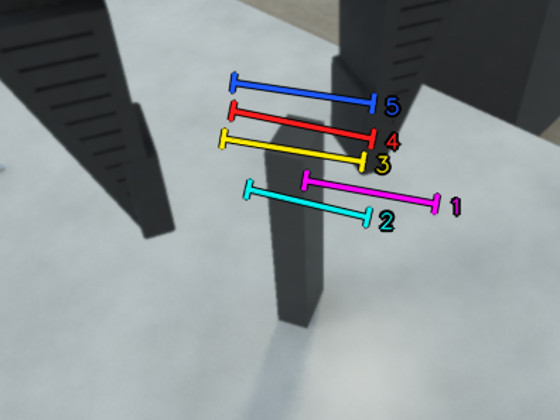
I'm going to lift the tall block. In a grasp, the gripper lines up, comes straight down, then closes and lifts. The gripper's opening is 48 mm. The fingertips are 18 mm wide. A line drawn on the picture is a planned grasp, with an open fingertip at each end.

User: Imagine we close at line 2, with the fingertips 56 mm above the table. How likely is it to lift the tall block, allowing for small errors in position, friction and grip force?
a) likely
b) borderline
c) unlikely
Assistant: a
